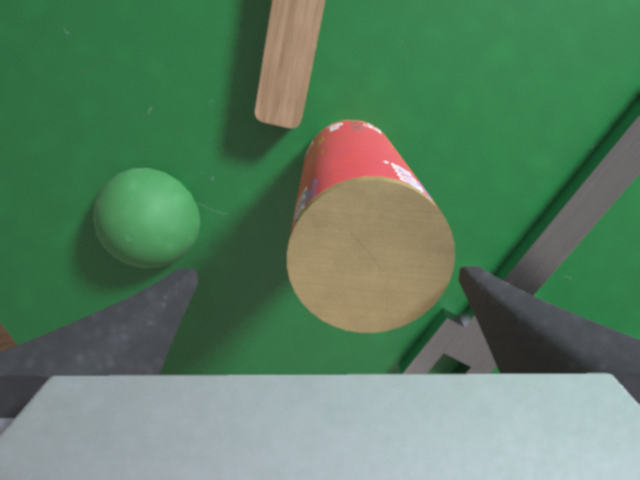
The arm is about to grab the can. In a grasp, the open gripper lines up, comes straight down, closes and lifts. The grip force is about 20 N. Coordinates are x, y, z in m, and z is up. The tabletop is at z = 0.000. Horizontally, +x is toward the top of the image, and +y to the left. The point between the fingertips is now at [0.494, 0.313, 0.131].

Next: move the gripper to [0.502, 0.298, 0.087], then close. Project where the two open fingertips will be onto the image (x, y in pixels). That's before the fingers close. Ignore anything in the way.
[260, 213] and [469, 211]

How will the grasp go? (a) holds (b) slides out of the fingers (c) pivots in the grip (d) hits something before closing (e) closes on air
a

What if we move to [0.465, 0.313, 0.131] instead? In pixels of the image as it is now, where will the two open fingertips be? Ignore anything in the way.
[206, 349] and [449, 348]

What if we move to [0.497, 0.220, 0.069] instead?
[437, 210] and [628, 208]

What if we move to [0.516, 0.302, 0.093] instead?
[245, 183] and [466, 181]

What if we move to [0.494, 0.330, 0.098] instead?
[177, 238] and [394, 236]

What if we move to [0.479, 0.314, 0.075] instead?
[230, 250] and [419, 248]

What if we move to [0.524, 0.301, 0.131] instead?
[227, 191] and [511, 188]

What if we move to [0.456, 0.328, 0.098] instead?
[191, 322] and [391, 320]
